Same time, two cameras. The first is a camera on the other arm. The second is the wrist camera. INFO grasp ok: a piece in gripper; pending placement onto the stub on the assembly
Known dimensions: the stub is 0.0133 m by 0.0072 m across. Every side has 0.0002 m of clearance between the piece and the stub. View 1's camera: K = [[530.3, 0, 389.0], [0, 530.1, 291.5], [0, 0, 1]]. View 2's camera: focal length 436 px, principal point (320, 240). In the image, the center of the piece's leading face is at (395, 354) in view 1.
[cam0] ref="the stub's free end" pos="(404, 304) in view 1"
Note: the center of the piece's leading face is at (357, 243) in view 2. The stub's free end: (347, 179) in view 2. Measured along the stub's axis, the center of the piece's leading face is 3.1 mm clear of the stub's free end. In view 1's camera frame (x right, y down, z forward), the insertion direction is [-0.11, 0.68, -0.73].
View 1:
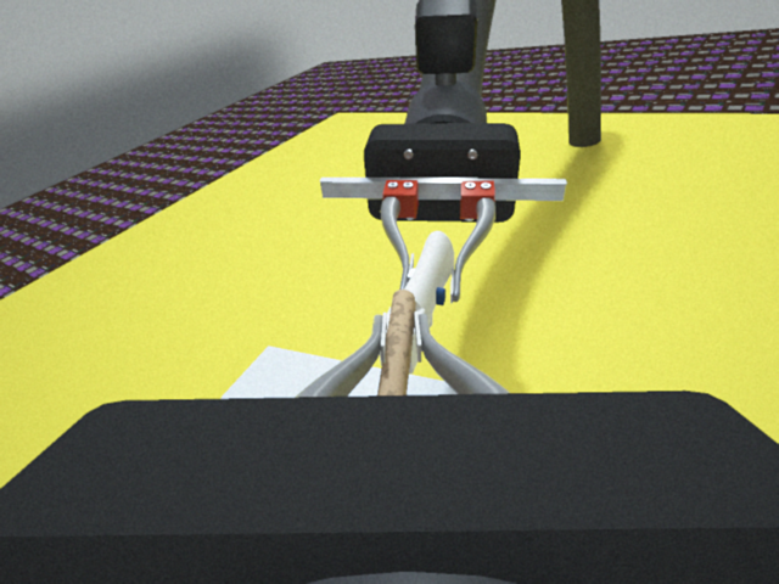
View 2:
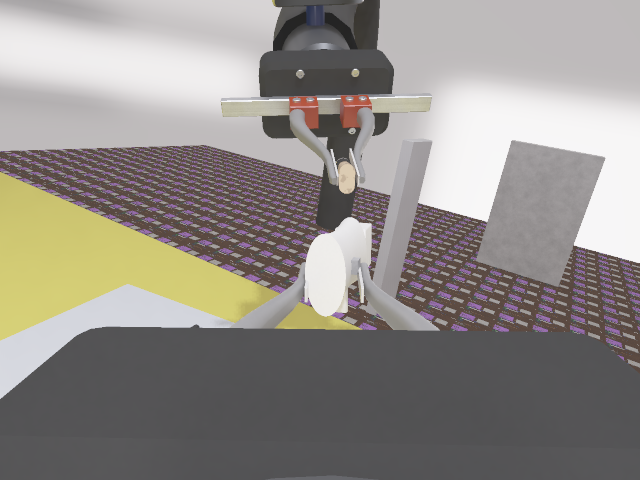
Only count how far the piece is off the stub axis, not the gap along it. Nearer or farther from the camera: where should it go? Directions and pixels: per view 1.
nearer
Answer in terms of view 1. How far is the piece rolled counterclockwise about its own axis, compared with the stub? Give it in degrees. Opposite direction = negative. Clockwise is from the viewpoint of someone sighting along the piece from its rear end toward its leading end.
1.5
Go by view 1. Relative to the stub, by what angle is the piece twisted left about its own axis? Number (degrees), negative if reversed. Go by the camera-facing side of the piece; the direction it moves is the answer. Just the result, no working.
-1.5
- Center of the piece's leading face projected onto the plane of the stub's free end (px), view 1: (394, 361)
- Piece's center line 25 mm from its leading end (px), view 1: (416, 308)
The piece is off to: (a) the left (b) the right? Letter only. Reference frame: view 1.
a
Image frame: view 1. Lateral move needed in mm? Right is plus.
0.8 mm
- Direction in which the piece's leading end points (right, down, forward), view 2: [0.27, -0.18, 0.95]
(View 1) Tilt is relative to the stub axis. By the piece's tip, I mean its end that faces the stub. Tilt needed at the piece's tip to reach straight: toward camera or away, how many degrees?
Toward, 2.7°
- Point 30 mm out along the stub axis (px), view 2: (349, 183)
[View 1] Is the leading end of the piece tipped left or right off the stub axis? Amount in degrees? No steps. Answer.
13.3 degrees left
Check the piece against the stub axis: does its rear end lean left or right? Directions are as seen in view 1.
Right
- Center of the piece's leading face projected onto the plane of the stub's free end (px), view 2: (356, 241)
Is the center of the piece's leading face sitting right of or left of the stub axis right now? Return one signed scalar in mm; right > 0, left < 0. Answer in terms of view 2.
4.9
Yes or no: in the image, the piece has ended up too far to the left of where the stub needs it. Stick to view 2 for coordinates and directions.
No
